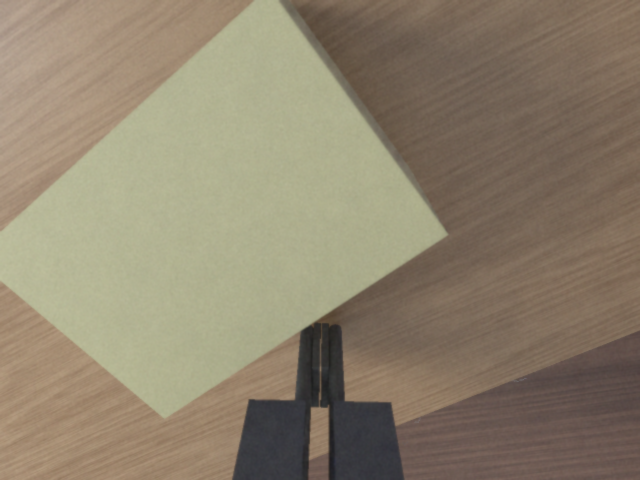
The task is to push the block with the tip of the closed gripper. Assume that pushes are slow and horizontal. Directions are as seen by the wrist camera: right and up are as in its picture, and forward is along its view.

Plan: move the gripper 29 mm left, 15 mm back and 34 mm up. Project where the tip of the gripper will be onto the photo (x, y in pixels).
(229, 243)

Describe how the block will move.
It slides, and turns clockwise by about 35° (seen from above).
